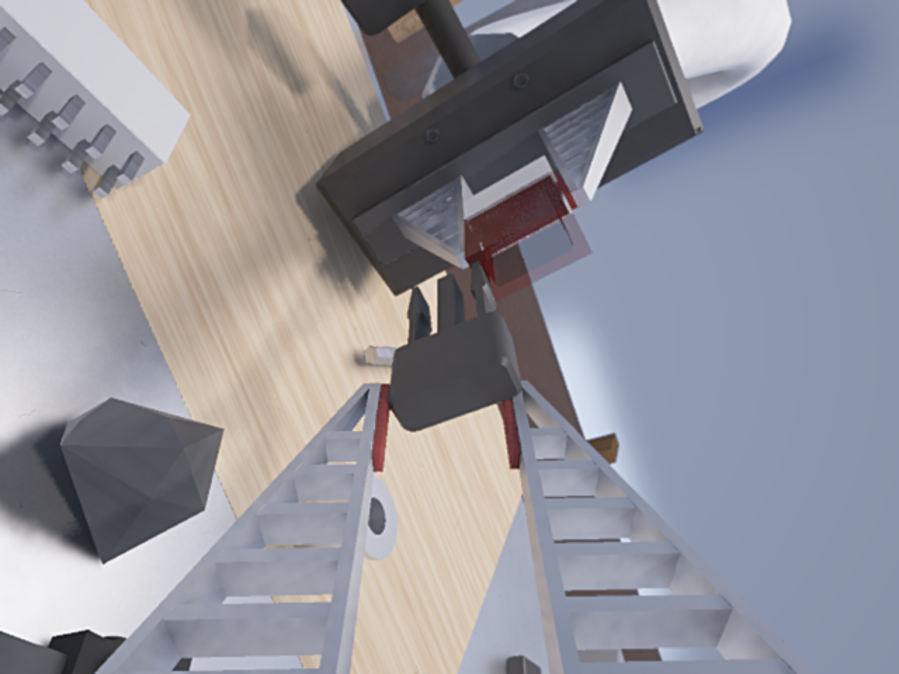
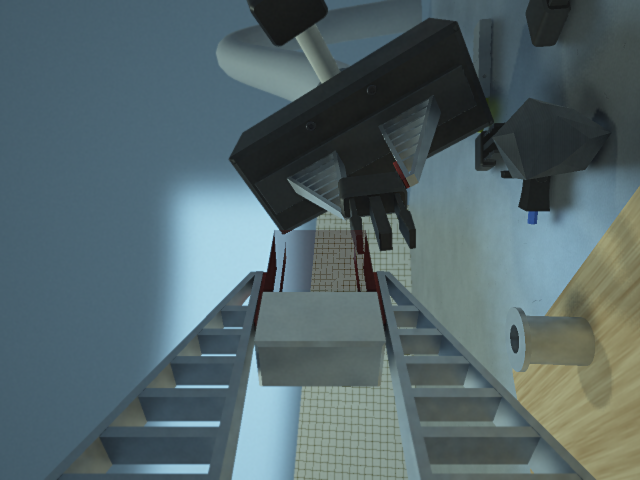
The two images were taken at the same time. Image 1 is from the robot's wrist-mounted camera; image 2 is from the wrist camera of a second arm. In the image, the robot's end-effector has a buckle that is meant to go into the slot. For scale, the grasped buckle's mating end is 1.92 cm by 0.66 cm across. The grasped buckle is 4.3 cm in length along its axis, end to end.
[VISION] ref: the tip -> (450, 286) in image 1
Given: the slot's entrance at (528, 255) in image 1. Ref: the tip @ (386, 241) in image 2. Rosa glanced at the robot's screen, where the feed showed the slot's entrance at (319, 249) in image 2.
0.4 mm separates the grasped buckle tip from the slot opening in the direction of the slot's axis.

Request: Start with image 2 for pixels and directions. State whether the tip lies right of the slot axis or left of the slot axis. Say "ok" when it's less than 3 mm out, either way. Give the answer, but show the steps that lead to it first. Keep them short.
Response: Tip at (386, 241), slot at (319, 249)
Gap along the axis ≈ 0.4 mm
Pushed straight in, it lands at (386, 242)
Its miss has a component of 66.8 px right
Scale that way ≈ 3.44 px/mm
Offset = 66.8 / 3.44 = 19.4 mm
Answer: right

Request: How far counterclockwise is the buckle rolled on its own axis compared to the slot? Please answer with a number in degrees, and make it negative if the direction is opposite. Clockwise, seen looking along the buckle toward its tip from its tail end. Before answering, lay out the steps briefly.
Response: Across its tip, its midline runs from (356, 245) to (415, 238)
Matched to the slot, that would run from (356, 242) to (415, 241)
So it's rolled about 7° clockwise
Answer: -7

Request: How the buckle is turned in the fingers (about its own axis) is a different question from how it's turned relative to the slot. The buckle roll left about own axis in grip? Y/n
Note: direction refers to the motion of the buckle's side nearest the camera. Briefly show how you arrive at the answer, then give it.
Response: Across its tip, its midline runs from (356, 245) to (415, 238)
Square in the fingers, that would run from (359, 254) to (413, 228)
So it's rolled about 24° right
Answer: no

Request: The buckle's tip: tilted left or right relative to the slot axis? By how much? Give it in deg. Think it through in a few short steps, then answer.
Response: Tip at (386, 241)
30 mm back along its center line: (372, 199)
If it were straight, that would be at (374, 196)
The difference has a component of 2.0 px left
At about 2.85 px/mm, that's 2.0 / 2.85 = 0.7 mm
Its tail end leans asin(0.7 / 30) = 1° that way, so its tip points right
Answer: right, 1°

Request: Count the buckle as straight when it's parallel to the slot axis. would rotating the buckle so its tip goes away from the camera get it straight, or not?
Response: yes

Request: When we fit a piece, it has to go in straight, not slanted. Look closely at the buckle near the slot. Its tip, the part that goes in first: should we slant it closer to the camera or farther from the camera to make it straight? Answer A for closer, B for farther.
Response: B

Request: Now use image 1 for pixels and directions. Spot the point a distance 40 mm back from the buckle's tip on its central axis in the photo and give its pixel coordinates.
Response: (454, 389)

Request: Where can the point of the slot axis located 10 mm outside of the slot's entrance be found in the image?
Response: (532, 273)

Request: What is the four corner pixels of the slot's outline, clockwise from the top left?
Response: (482, 263), (561, 221), (575, 248), (497, 288)

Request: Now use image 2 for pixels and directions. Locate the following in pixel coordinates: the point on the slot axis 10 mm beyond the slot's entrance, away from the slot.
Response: (319, 232)

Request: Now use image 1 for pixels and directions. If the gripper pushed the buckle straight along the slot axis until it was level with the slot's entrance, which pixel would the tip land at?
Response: (450, 285)

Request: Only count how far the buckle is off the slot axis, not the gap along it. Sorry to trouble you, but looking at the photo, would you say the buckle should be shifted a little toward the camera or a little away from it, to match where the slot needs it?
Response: toward

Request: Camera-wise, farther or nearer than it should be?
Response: Farther
